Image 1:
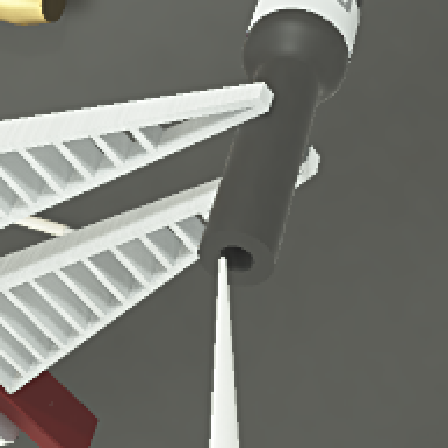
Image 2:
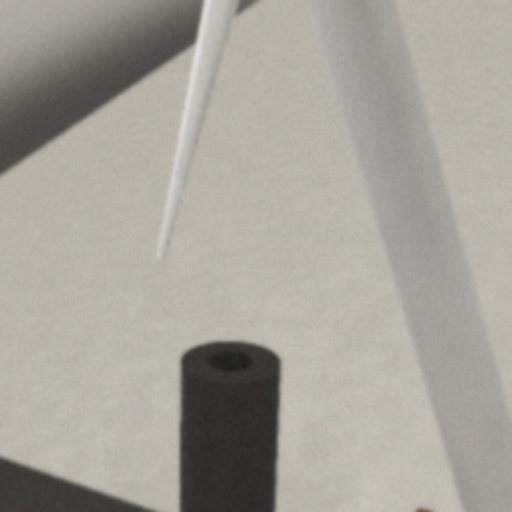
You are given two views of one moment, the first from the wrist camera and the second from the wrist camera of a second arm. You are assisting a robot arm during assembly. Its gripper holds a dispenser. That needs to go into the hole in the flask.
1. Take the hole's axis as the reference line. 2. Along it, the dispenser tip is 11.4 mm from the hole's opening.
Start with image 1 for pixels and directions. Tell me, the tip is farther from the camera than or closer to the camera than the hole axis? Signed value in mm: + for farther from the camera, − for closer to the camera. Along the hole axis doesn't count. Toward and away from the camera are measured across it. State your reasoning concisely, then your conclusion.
Image 1: tip at (222, 259), hole at (235, 259)
Image 2: tip at (160, 258), hole at (230, 361)
Let g be the gap along the axis, d the offset away from image 1's camera, and s the offset to the right in image 1
s ≈ -1.9 mm
In image 1 it looks 0.6 mm out along the axis: 0.74 g + 0.67 d = 0.6
In image 2 it looks 13.2 mm out along the axis: 0.91 g - 0.3 d + 0.3 s = 13.2
Solving: g = 11.3 mm, d = -11.6 mm
So: -11.6
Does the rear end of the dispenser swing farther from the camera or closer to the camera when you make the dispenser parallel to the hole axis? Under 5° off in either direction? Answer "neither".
neither
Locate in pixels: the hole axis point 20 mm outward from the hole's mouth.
(208, 352)
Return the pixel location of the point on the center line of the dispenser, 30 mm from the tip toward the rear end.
(224, 437)
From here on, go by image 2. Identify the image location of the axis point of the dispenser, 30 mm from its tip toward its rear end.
(214, 32)
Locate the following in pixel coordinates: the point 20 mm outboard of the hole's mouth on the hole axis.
(234, 211)
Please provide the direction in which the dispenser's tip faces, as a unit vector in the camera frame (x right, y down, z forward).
[-0.24, 0.95, 0.18]
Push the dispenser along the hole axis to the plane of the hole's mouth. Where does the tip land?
(160, 338)
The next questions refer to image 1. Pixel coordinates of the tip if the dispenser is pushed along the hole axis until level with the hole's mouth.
(238, 208)
